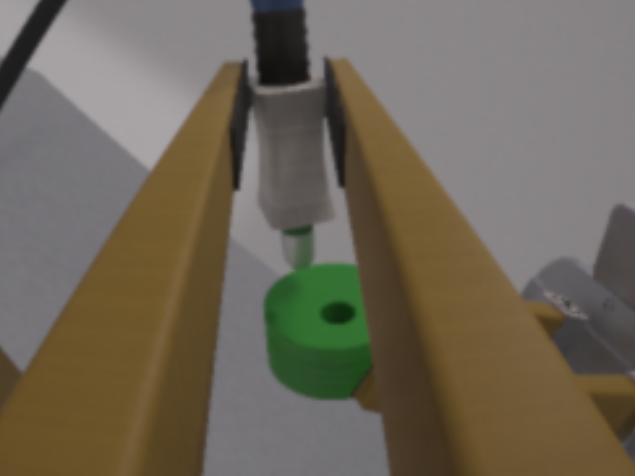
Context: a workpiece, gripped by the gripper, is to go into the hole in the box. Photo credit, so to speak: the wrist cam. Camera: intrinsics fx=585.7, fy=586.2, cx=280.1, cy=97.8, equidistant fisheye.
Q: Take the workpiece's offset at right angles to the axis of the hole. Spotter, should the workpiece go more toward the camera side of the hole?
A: Yes

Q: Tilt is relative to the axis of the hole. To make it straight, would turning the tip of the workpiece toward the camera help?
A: No

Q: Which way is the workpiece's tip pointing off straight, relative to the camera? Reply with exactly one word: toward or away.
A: toward

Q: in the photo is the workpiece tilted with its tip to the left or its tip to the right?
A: right

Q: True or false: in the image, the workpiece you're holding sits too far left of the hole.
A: True

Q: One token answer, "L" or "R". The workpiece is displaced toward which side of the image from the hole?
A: L
